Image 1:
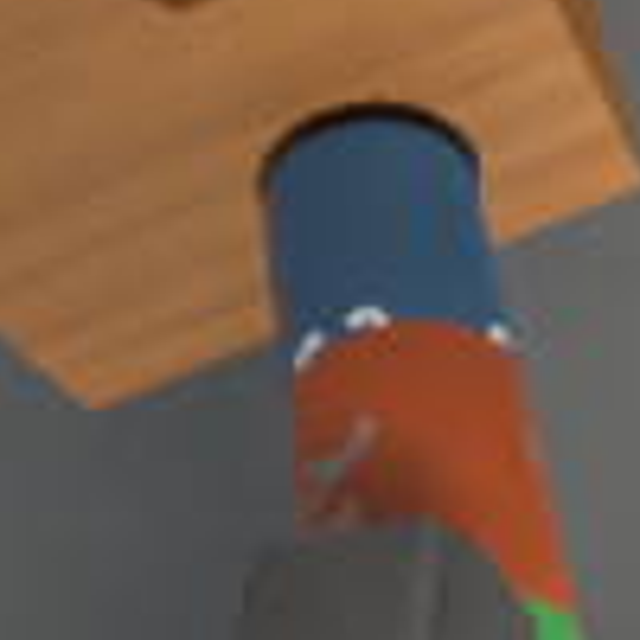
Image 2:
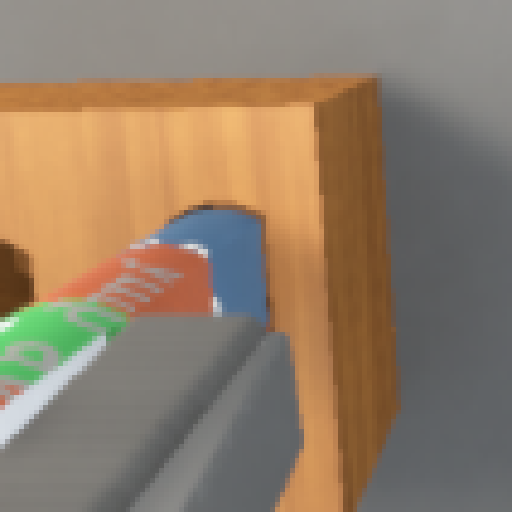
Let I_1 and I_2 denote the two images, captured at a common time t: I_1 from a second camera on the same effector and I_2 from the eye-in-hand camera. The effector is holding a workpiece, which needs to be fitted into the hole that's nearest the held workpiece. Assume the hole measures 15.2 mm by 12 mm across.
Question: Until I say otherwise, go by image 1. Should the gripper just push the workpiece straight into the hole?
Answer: Yes. It's lined up and straight, so push it straight in.

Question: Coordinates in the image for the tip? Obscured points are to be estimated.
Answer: (371, 205)

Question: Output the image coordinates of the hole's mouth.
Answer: (370, 186)

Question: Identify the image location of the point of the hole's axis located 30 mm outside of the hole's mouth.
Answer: (434, 551)

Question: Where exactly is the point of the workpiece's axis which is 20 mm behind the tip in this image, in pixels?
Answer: (412, 438)

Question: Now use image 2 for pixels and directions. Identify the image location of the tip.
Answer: (221, 281)

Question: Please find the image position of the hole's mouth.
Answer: (224, 275)

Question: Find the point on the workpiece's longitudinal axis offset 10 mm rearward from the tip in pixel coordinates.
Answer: (189, 306)

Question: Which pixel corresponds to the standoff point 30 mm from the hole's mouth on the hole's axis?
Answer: (114, 365)

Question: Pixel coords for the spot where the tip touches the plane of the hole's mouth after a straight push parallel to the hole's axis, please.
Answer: (225, 277)

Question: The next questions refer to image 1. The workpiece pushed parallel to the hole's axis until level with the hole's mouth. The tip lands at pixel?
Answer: (368, 188)

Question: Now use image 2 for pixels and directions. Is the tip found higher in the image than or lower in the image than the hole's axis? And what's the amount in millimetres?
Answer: Lower, 0.2 mm

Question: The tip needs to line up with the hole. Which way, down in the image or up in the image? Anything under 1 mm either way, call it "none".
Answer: none
